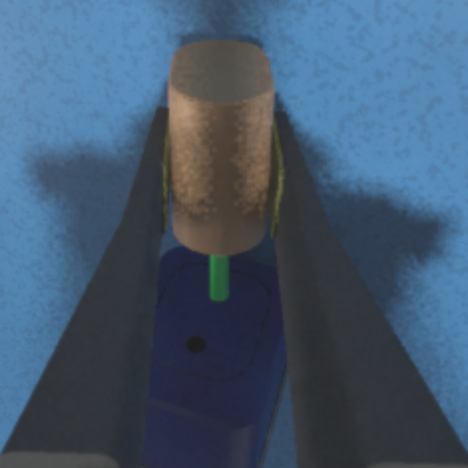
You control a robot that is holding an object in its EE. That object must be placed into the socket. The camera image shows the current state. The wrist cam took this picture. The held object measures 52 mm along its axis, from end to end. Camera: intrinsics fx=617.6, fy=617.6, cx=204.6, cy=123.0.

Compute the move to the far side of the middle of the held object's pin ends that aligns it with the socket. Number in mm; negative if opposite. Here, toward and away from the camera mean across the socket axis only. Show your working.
Leading end at [218, 267], socket at [208, 315]
Gap along the axis ≈ 18.2 mm
Pushed straight in, it lands at [215, 318]
Its miss has a component of 2.4 px to the near side
Scale that way ≈ 3.11 px/mm
Offset = 2.4 / 3.11 = 0.8 mm
=> 0.8
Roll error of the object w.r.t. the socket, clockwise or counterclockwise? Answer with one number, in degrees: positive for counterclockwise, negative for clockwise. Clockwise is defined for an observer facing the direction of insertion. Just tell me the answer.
19
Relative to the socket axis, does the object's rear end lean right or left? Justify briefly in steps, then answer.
Leading end at [218, 267]
50 mm back along its center line: [220, 77]
If it were straight, that would be at [230, 86]
The difference has a component of 10.1 px left
At about 4.99 px/mm, that's 10.1 / 4.99 = 2.0 mm
Its rear end leans asin(2.0 / 50) = 2° that way, so its leading end points right
=> left
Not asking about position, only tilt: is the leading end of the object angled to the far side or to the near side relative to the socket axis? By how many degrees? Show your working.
If it were straight, the object would be seen about 44° from end-on
It's seen about 49° from end-on
Its rear end leans 49 - 44 = 5° to the far side, so its leading end points to the near side
=> 5° to the near side
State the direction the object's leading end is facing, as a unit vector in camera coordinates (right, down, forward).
[0.00, 0.88, 0.47]
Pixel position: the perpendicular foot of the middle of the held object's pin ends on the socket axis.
[211, 265]
